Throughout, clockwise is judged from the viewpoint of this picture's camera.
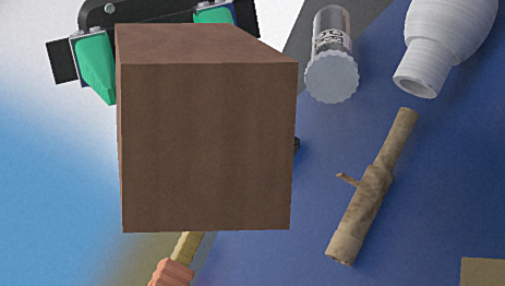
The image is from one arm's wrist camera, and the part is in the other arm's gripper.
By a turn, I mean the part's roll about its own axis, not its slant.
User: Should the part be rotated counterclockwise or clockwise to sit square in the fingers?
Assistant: counterclockwise
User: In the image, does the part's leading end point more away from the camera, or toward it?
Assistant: toward
